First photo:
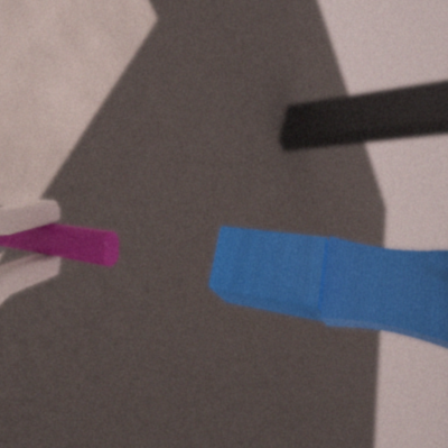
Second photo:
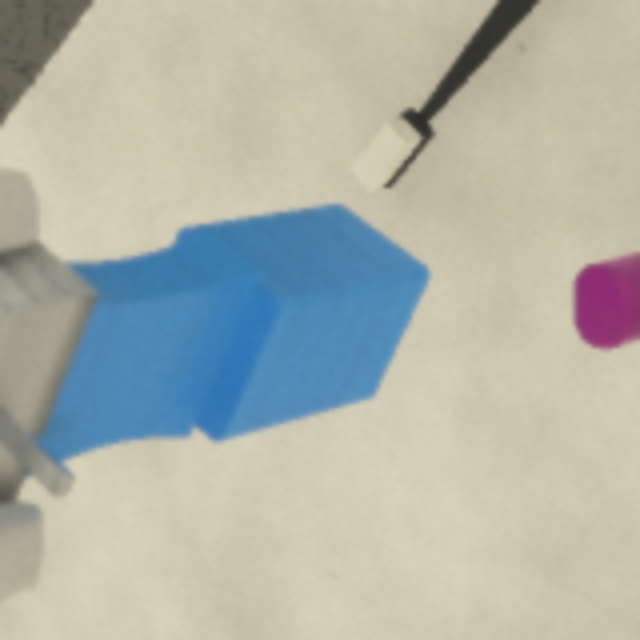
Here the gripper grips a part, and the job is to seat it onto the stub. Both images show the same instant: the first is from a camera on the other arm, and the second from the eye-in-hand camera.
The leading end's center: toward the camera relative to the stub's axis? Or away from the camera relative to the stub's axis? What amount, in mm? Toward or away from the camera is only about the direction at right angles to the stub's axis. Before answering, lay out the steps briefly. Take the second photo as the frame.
The second photo: leading end at (355, 300), stub at (598, 307)
The first photo: leading end at (223, 264), stub at (113, 249)
Let g be the gap along the axis, d the offset away from the second photo's camera, and s the offset downward in the second photo
s ≈ -5.4 mm
In the second photo it looks 17.3 mm out along the axis: 0.47 g + 0.88 d + 0.03 s = 17.3
In the first photo it looks 21.6 mm out along the axis: 0.82 g + 0.49 d - 0.29 s = 21.6
Solving: g = 18.5 mm, d = 10.0 mm
Final answer: 10.0 mm away
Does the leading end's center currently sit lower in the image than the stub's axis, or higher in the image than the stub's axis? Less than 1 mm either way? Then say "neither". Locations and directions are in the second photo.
Higher
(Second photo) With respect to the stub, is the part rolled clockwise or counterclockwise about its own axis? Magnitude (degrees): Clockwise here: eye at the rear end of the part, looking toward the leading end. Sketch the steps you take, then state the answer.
Across its leading end, its midline runs from (326, 364) to (385, 234)
Matched to the stub, that would run from (356, 378) to (354, 221)
So it's rolled about 28° clockwise
Final answer: 28 degrees clockwise
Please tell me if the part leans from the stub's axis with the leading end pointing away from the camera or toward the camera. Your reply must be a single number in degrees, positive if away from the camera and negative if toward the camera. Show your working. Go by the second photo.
If it were straight, the part would be seen about 35° from end-on
It's seen about 36° from end-on
Its rear end leans 36 - 35 = 1° away from the camera, so its leading end points toward the camera
Final answer: -1
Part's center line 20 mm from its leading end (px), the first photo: (334, 281)
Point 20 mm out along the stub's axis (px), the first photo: (204, 264)
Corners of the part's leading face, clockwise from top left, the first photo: (220, 224), (237, 244), (226, 303), (207, 286)
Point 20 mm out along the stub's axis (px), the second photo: (473, 344)
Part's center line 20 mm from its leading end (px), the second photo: (190, 336)
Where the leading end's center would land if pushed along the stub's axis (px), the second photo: (474, 271)
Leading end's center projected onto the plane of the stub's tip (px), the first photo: (143, 251)
